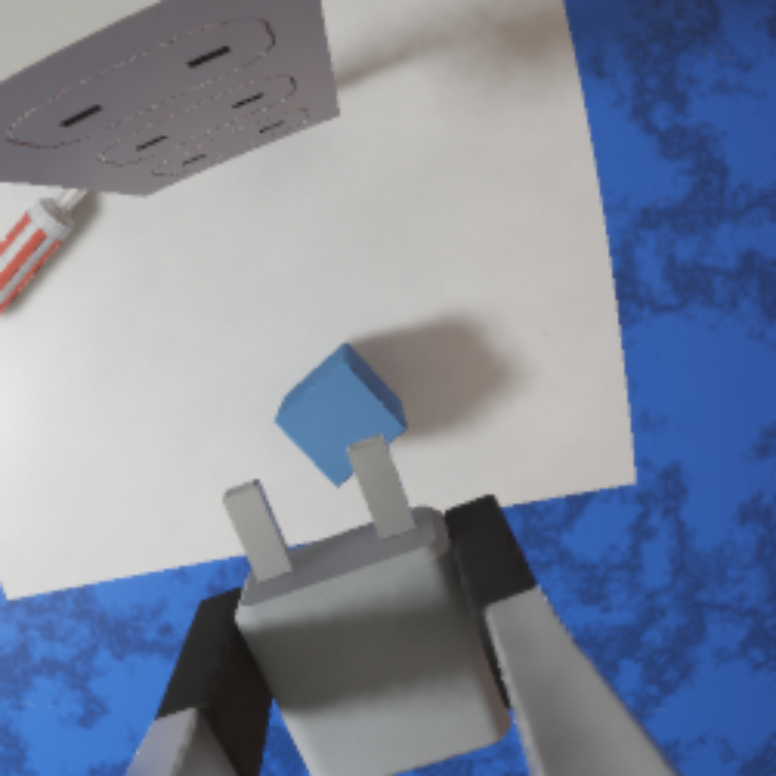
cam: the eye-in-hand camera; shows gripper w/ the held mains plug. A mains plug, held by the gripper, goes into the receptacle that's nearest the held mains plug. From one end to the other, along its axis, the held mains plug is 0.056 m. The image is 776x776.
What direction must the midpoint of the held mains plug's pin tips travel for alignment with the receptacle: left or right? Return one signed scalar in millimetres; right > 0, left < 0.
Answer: 0
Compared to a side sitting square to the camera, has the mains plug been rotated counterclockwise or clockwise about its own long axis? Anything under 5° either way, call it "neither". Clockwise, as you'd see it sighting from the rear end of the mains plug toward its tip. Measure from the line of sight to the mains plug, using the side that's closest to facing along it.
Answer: counterclockwise
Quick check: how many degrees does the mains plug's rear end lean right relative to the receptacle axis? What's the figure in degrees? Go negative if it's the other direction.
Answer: -0.7
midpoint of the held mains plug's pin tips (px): (301, 464)
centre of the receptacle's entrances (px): (144, 85)
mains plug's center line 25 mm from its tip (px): (354, 595)
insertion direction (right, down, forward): [-0.36, -0.86, -0.36]
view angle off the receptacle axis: 75.5°
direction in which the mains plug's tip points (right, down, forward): [-0.35, -0.87, -0.36]
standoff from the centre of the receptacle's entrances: 67 mm
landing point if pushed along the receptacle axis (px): (143, 86)
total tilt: 0.7°
